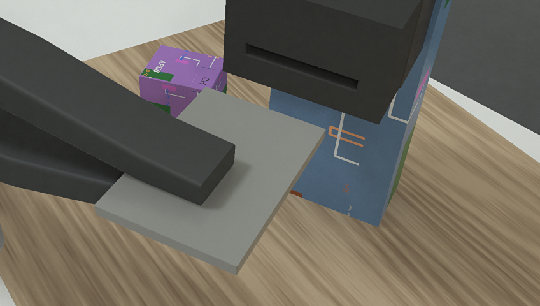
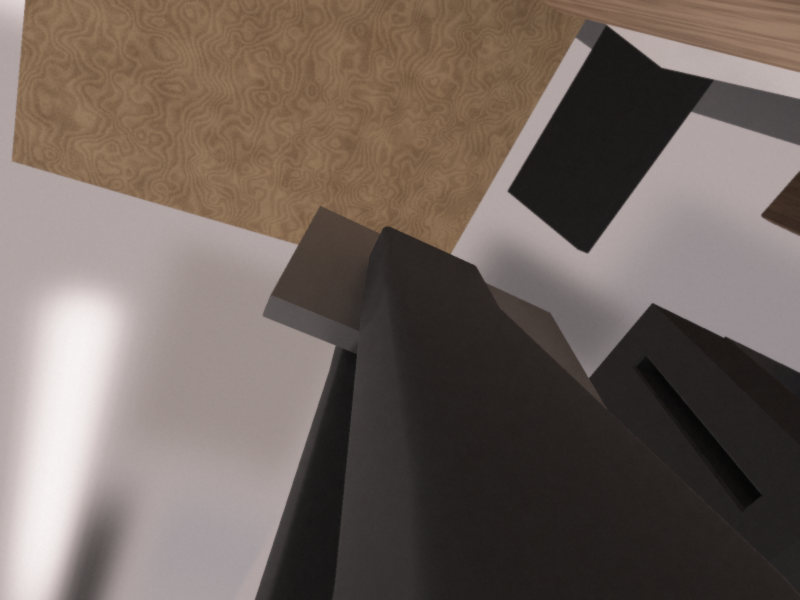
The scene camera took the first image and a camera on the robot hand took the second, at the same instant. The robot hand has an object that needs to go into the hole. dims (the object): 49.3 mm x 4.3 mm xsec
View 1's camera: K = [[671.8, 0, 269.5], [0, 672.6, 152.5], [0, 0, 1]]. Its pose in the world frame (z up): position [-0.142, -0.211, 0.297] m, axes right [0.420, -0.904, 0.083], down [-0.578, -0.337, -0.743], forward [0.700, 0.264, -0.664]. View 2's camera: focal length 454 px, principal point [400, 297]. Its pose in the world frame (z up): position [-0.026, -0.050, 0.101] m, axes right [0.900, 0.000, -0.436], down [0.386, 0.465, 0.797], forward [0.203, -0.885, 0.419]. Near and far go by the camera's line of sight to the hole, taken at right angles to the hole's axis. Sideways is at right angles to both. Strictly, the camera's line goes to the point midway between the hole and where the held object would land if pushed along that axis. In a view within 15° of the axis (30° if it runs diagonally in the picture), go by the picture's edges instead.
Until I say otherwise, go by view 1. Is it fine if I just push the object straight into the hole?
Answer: Yes. It's lined up and straight, so push it straight in.
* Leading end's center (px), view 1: [264, 111]
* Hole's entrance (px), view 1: [299, 67]
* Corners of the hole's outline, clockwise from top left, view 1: [245, 44], [357, 81], [355, 90], [245, 53]
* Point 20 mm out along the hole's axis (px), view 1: [279, 92]
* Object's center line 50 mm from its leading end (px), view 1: [197, 196]
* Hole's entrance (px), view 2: [684, 417]
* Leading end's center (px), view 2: [575, 370]
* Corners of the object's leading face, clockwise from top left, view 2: [550, 313], [626, 441], [612, 456], [542, 324]
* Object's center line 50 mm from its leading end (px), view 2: [387, 288]
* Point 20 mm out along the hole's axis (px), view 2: [621, 390]
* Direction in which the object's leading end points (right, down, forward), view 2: [0.90, 0.39, 0.21]
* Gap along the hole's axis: 33.9 mm
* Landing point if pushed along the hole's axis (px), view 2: [684, 417]
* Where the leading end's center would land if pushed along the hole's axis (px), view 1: [299, 67]
